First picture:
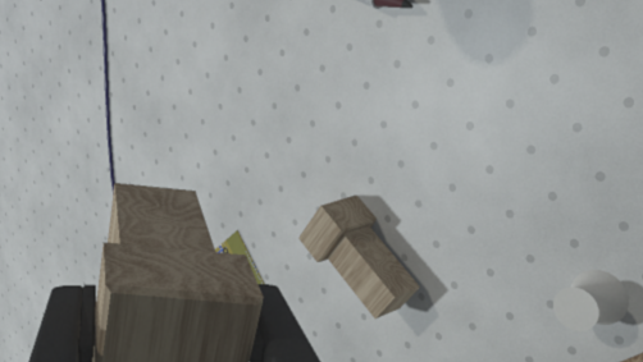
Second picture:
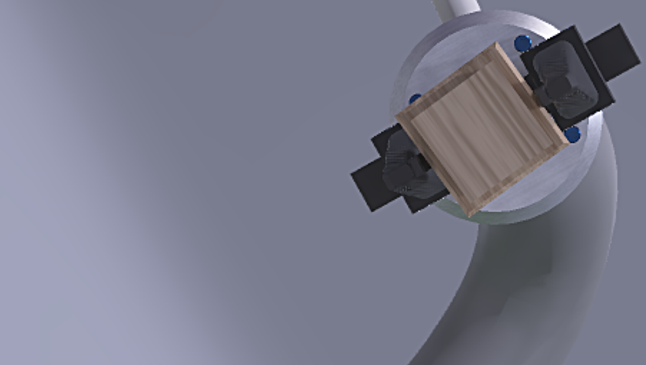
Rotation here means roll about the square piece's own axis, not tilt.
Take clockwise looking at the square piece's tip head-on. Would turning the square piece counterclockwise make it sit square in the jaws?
no
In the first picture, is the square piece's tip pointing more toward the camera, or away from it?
away
